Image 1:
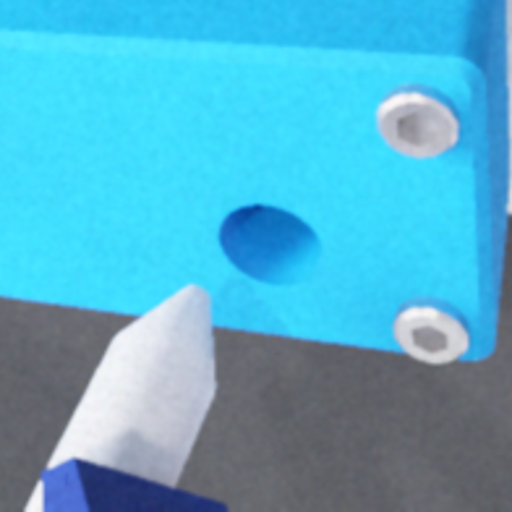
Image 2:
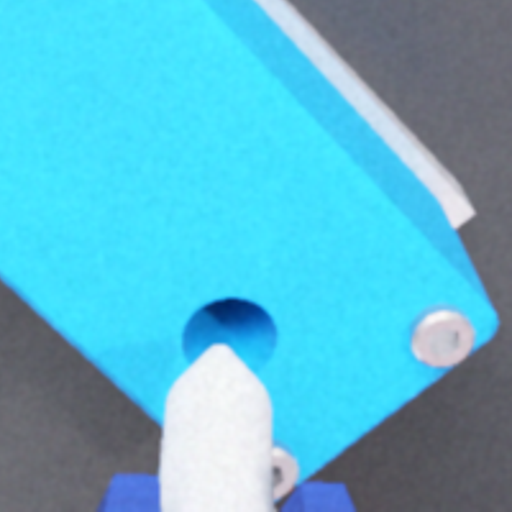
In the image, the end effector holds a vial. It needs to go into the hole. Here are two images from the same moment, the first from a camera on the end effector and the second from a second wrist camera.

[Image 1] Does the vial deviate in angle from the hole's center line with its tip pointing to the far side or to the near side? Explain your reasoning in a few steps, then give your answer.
If it were straight, the vial would be seen about 48° from end-on
It's seen about 53° from end-on
Its back end leans 53 - 48 = 5° to the far side, so its tip points to the near side
=> near side
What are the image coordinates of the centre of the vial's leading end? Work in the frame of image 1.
(197, 295)
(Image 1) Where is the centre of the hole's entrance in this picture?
(270, 245)
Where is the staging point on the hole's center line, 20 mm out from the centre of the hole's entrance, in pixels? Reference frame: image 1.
(219, 412)
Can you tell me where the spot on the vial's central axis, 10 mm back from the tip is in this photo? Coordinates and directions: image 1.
(156, 381)
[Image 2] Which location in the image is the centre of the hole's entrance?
(229, 339)
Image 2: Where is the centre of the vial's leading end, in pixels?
(219, 355)
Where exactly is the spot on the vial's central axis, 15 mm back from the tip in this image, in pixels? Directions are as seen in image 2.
(217, 456)
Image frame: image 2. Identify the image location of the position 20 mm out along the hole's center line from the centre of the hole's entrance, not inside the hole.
(249, 474)
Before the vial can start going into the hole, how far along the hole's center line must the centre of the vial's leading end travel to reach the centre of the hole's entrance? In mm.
8.9 mm
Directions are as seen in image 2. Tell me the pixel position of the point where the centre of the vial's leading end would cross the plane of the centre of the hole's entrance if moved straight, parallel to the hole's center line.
(212, 302)
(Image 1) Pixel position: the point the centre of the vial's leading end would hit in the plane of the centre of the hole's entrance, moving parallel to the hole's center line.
(221, 227)
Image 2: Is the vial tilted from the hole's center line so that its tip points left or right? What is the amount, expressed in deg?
5° right
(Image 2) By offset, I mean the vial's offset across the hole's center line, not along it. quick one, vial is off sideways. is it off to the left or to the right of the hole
to the left
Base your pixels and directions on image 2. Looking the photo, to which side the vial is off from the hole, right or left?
Left
